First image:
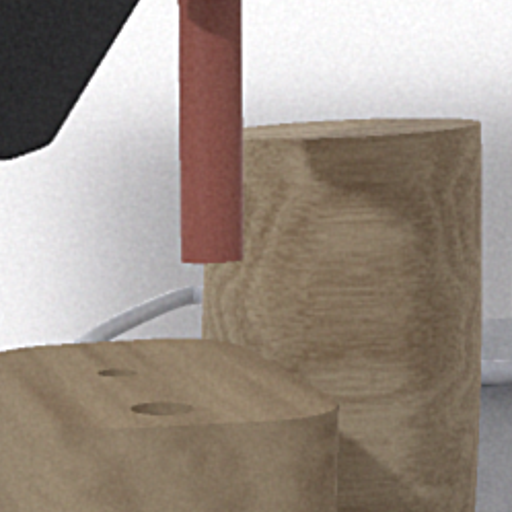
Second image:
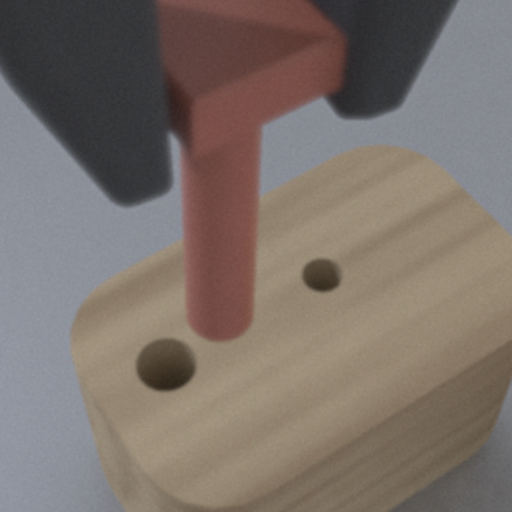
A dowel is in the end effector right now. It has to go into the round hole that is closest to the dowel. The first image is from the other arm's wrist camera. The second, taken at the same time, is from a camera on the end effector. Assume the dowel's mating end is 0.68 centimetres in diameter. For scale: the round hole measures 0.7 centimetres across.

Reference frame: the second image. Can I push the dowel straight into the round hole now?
No. Swing the dowel's top 2.0° left, pivoting on its lower end. Move the dowel 6 mm left and 4 mm away from the camera. Then guide it straight in.
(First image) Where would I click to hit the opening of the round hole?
(162, 408)
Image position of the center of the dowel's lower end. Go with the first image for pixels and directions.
(212, 260)
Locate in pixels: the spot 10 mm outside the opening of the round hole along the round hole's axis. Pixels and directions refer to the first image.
(162, 322)
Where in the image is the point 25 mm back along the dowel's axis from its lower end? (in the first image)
(209, 35)
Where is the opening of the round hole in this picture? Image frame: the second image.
(166, 364)
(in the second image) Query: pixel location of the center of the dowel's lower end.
(219, 313)
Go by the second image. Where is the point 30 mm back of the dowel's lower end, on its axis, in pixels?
(220, 102)
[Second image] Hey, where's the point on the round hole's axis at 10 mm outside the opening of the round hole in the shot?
(159, 317)
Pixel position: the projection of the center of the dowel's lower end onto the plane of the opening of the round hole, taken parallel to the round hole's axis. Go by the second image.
(224, 390)
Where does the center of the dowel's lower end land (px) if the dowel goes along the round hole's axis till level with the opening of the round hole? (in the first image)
(211, 399)
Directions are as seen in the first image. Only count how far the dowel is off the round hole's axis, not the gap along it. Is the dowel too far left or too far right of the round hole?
right
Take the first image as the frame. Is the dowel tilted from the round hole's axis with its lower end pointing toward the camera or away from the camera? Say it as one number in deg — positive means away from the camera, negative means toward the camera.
-2.3
